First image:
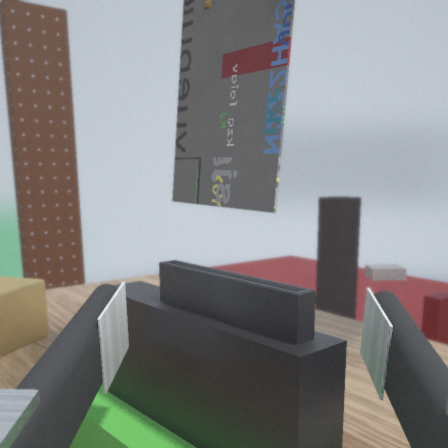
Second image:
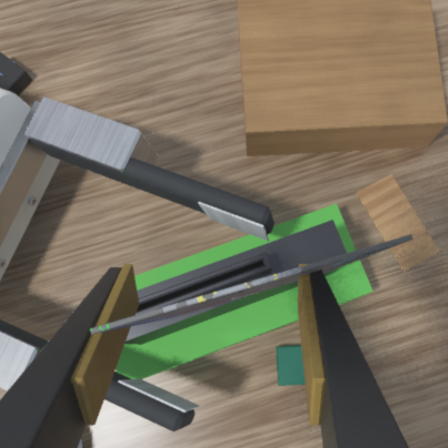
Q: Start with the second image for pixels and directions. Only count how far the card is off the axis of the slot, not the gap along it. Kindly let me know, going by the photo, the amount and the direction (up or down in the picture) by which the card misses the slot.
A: Down, 4.5 mm

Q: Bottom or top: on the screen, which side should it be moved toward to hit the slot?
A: top

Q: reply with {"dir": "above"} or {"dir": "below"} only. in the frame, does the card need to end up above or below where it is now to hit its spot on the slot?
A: {"dir": "above"}

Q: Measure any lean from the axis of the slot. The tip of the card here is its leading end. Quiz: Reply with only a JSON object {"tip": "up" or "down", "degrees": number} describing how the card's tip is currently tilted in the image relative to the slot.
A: {"tip": "up", "degrees": 5}

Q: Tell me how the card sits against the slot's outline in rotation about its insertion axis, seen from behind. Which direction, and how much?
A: Clockwise, 4 degrees

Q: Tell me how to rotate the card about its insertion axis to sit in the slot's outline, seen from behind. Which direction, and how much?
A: Counterclockwise, 4 degrees

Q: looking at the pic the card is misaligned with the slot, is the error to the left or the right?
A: to the right

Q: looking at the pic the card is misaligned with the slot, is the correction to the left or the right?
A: to the left

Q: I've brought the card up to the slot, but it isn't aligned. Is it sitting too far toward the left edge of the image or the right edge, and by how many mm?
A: The right edge, 20.6 mm

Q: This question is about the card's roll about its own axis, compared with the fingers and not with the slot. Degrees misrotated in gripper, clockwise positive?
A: -17°
